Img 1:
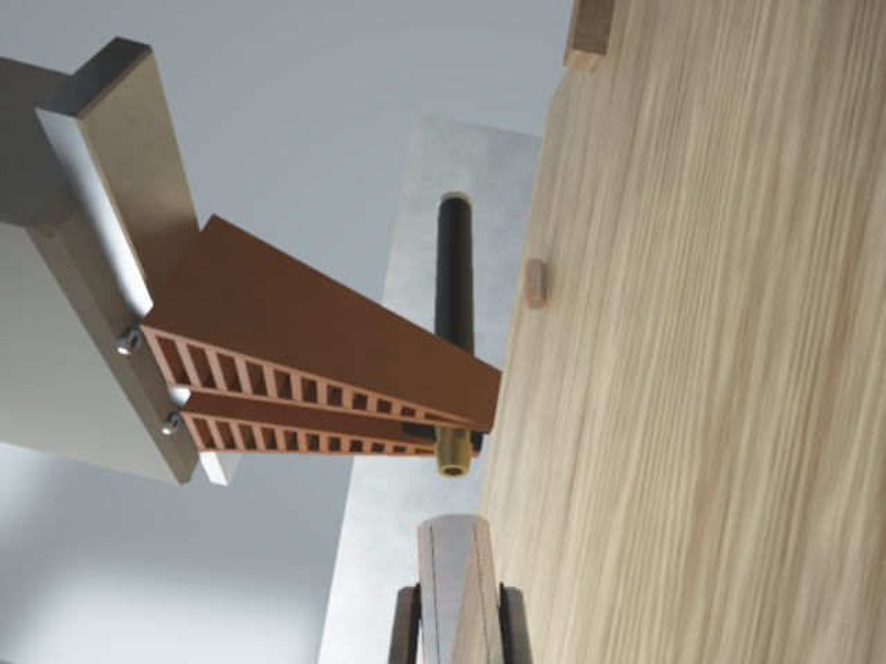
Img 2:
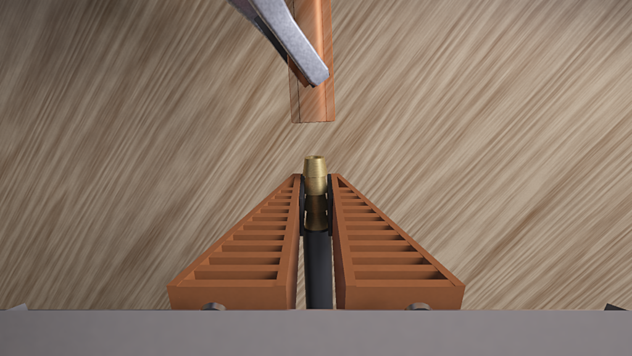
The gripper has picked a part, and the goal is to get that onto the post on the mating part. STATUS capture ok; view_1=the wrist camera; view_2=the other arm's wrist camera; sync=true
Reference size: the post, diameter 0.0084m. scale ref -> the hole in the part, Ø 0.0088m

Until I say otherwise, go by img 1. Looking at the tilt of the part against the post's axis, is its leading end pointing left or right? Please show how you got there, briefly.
Leading end at (452, 526)
20 mm back along its center line: (461, 639)
If it were straight, that would be at (452, 639)
The difference has a component of 9.7 px right
At about 5.69 px/mm, that's 9.7 / 5.69 = 1.7 mm
Its back end leans asin(1.7 / 20) = 5° that way, so its leading end points left
So: Left
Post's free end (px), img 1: (453, 471)
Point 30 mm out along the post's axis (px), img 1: (452, 630)
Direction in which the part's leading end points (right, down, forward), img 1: [-0.08, -0.79, 0.61]
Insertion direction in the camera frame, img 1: [0.01, -0.80, 0.61]
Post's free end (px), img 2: (314, 157)
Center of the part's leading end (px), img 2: (313, 122)
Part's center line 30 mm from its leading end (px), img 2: (308, 22)
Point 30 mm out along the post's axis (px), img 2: (311, 61)
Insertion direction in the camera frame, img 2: [0.03, 0.97, 0.26]
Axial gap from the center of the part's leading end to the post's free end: 11.5 mm
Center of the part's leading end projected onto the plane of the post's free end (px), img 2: (314, 157)
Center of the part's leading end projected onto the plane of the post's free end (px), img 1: (453, 471)
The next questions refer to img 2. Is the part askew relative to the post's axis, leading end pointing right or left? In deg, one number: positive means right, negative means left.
1
